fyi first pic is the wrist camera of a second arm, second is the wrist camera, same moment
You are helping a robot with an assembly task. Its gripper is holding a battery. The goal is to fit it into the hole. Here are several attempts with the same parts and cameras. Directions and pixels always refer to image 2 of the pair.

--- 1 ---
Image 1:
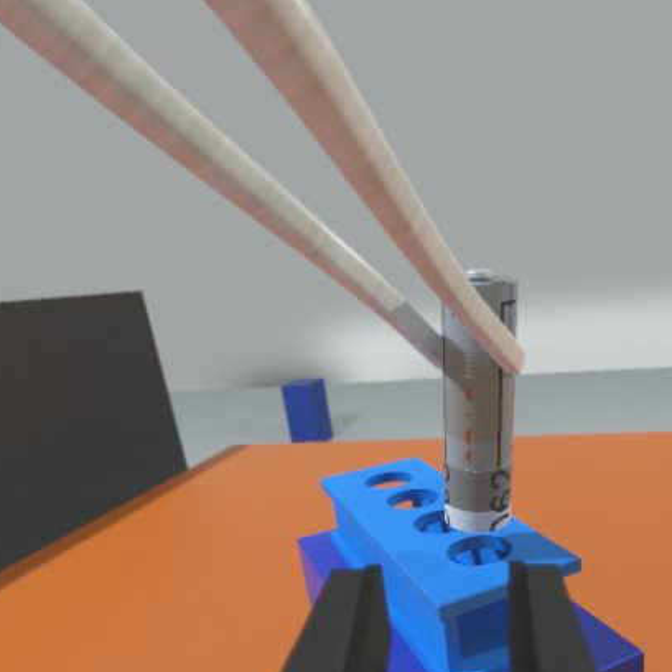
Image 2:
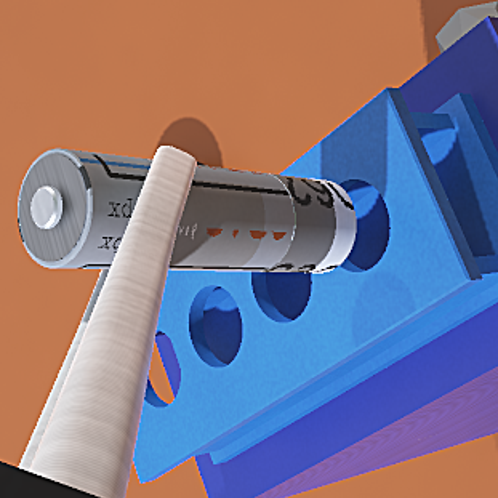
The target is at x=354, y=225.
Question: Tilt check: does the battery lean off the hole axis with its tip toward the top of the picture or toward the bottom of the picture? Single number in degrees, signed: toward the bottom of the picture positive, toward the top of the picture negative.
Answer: +5
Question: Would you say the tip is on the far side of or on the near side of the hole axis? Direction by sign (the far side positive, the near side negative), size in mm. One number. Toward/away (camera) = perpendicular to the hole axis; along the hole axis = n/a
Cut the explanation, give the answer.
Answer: 0
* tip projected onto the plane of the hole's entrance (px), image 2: x=355, y=224
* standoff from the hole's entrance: 8 mm

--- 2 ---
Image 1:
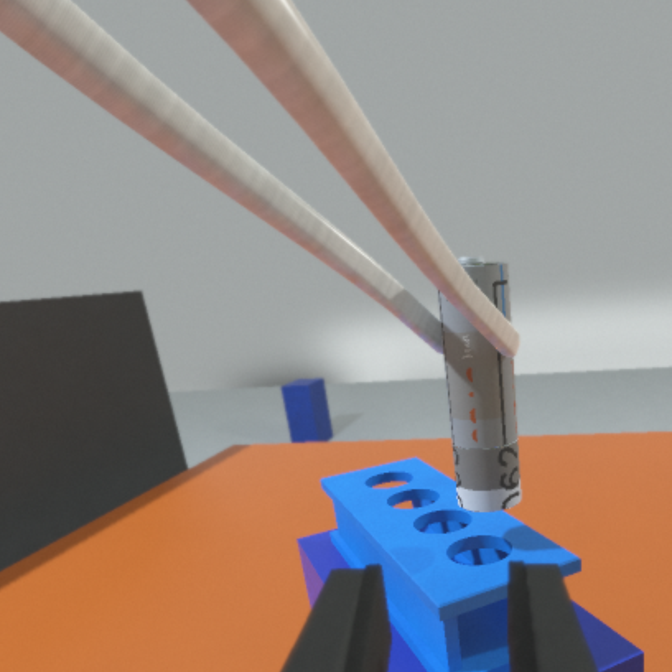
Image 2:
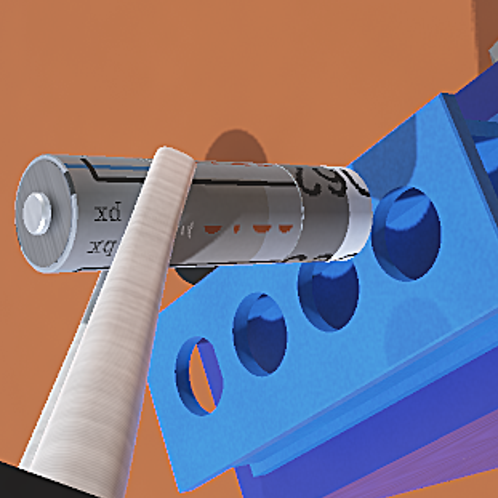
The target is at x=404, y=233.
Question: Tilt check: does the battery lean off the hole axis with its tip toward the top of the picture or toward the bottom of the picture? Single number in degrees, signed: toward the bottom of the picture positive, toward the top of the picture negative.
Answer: 0
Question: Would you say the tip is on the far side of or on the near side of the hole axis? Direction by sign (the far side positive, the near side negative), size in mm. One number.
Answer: +4
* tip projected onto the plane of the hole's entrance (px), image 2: x=384, y=213
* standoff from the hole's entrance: 10 mm

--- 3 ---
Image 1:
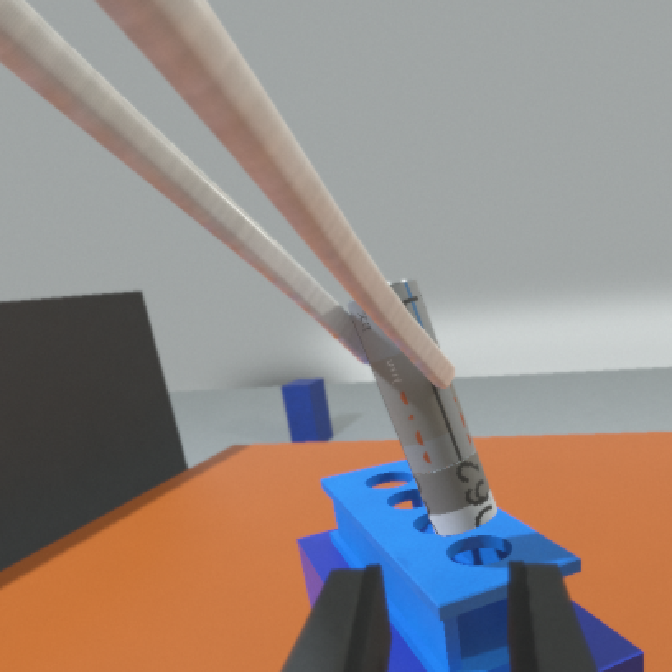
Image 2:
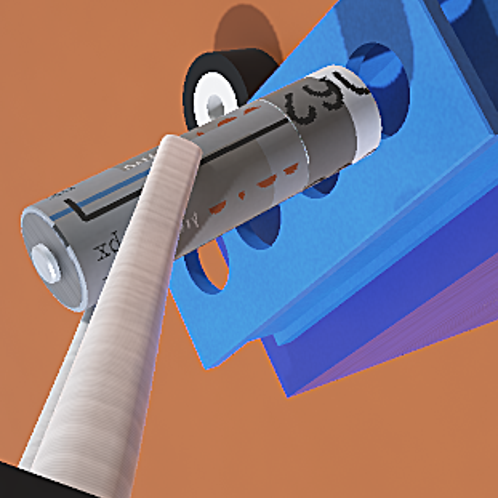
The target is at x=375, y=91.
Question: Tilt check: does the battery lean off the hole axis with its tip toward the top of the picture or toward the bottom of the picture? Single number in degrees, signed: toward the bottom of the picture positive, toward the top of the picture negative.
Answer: -15
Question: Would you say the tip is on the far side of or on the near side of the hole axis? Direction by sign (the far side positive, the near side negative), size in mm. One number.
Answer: -2
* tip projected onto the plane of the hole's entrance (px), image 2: x=388, y=104
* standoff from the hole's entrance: 8 mm

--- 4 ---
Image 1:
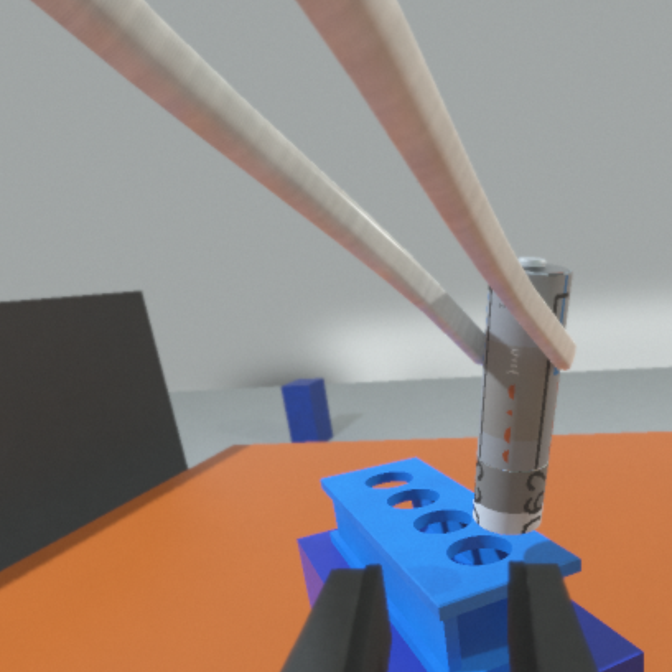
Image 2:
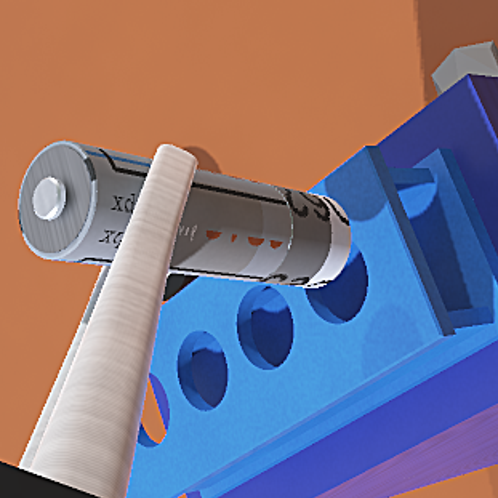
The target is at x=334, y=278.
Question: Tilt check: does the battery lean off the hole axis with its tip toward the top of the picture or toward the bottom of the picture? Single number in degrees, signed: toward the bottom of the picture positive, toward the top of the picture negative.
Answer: +7
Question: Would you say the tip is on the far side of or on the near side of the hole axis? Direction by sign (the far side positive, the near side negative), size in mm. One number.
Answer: -6
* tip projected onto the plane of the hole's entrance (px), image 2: x=357, y=239
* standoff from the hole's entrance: 9 mm

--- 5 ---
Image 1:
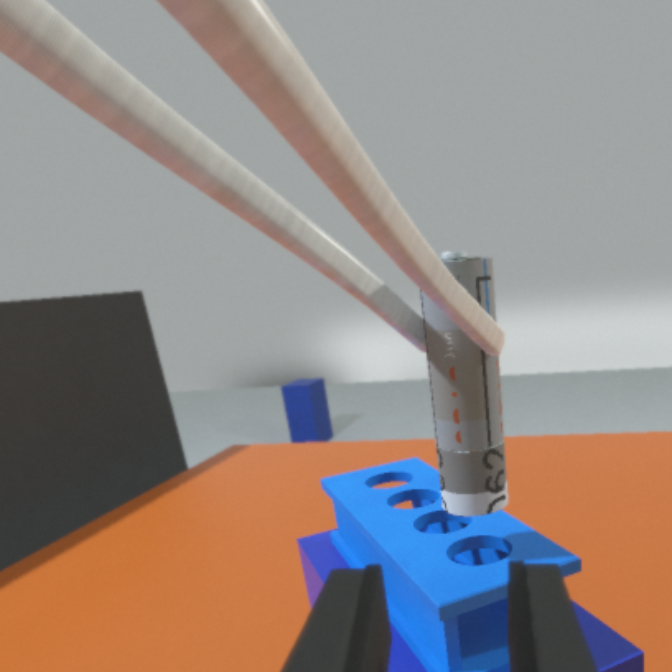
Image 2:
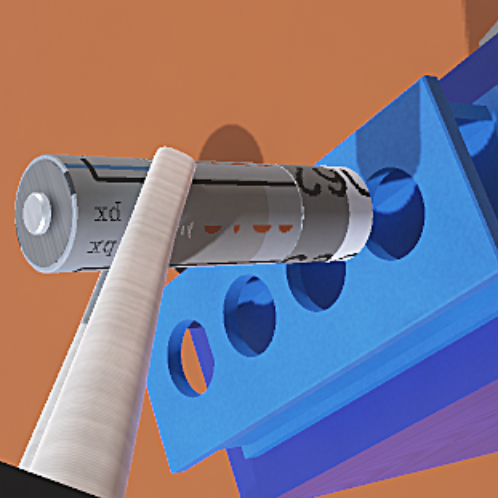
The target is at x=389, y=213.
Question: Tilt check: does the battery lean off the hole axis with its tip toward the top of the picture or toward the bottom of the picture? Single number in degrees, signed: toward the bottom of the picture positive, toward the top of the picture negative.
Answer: 0
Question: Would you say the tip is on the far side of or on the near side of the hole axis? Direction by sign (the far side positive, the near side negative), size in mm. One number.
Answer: 0
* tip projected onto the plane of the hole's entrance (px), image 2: x=389, y=213
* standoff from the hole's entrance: 11 mm

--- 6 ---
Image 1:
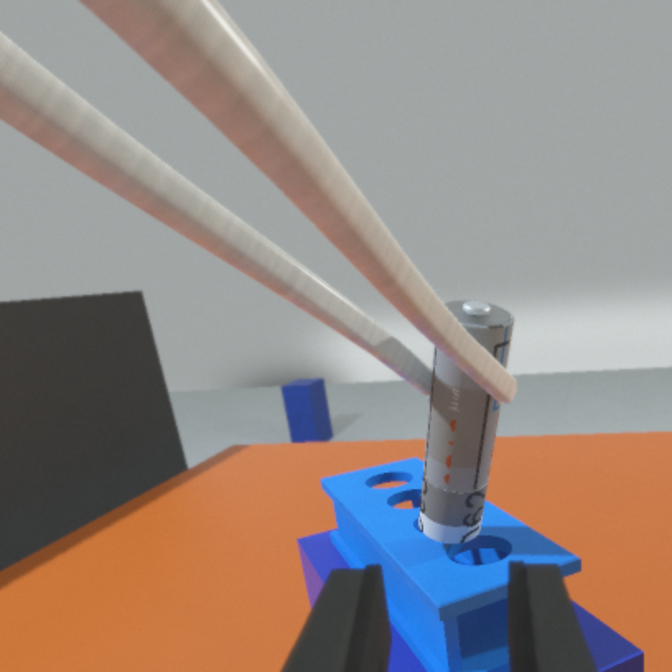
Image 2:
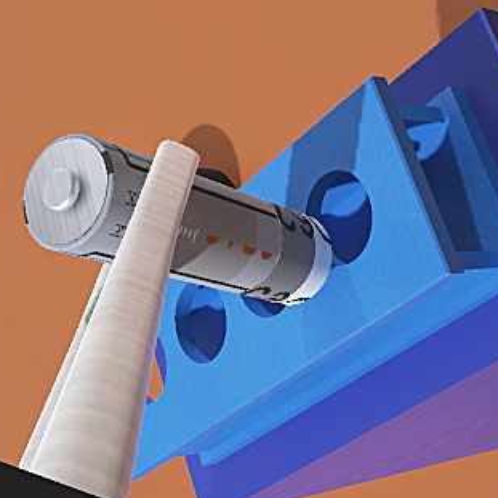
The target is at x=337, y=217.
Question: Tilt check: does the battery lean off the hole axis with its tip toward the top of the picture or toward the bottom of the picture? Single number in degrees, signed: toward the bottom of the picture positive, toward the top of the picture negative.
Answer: +11
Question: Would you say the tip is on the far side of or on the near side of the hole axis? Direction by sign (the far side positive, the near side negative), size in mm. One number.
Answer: +6
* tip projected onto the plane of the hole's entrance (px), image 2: x=313, y=258
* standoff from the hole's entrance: 4 mm
